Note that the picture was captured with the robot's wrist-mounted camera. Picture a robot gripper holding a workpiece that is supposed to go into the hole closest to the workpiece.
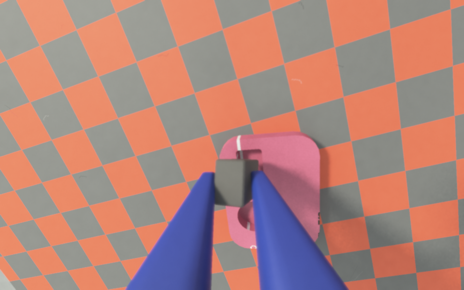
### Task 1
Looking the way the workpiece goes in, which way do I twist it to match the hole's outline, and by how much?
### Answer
Counterclockwise, 4°
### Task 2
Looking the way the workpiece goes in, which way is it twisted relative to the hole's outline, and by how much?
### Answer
Clockwise, 4°
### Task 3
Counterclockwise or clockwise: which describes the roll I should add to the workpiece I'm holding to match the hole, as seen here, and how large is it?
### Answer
Counterclockwise, 4°.
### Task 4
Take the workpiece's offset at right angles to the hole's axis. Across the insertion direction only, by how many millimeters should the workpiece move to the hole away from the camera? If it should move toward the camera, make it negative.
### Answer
-2 mm
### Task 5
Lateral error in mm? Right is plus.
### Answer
-1 mm
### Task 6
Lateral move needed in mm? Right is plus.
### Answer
1 mm
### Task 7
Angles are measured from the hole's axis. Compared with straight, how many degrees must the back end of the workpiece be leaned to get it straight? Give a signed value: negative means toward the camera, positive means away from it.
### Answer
+20°
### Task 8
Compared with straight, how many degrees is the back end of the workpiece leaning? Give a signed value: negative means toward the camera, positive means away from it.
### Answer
-20°
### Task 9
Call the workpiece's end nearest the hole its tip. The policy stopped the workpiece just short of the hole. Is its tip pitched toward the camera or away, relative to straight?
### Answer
Its tip is pitched away from the camera.
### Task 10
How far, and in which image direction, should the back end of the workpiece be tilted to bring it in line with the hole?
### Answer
14° to the right
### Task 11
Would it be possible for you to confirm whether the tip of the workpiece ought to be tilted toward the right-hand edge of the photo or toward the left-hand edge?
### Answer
It ought to be tilted toward the left-hand edge.
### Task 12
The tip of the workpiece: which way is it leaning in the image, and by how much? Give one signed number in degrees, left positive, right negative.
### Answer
-14°
